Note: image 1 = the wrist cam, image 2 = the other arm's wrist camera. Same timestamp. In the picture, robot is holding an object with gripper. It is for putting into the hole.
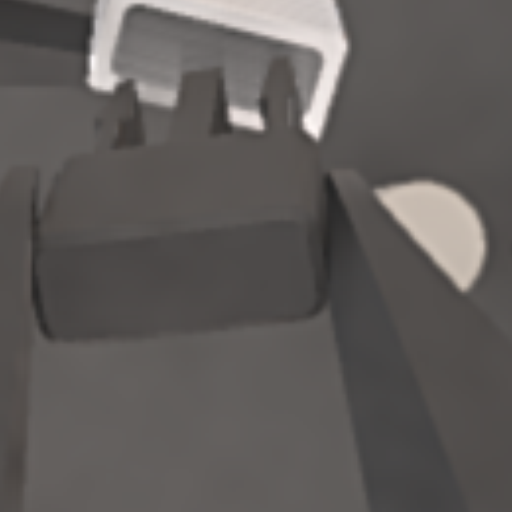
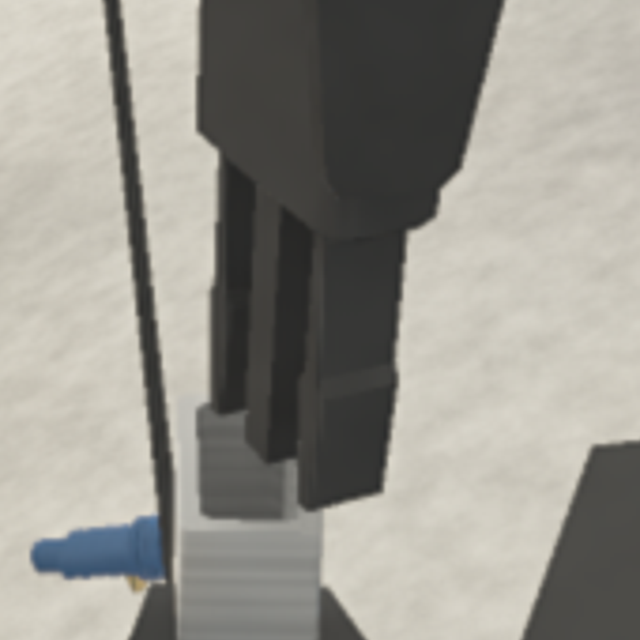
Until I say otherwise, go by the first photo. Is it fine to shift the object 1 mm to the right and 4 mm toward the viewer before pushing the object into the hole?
Not yet. Swing the object's rear end 4.6° to the right, pivoting on its leading end. Roll it 25.2° clockwise, as seen from its rear end. Then make that move, and guide it straight in.
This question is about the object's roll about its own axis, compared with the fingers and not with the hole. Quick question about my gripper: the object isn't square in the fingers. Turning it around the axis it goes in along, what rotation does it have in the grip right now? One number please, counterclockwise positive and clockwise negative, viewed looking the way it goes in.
11.4°
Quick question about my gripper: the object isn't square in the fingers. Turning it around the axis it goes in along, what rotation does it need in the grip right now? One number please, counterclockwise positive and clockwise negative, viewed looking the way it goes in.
-11.4°
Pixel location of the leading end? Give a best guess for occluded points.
(208, 101)
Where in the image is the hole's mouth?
(216, 63)
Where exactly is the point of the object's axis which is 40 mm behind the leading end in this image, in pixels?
(179, 252)
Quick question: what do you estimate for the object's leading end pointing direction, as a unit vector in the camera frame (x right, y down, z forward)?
[0.15, -0.29, 0.95]
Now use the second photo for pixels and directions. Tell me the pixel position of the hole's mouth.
(246, 458)
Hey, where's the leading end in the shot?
(293, 448)
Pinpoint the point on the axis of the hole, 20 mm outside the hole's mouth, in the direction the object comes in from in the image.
(255, 242)
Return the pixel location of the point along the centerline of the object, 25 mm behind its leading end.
(310, 182)
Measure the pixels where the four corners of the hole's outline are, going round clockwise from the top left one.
(195, 402), (288, 403), (303, 521), (199, 519)
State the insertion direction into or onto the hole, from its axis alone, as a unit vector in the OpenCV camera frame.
[0.00, 0.88, 0.47]
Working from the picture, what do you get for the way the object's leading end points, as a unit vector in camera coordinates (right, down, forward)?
[0.01, 0.84, 0.54]
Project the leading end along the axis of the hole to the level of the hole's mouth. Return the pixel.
(292, 457)
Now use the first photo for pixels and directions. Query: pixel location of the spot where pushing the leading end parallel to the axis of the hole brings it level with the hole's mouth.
(208, 98)
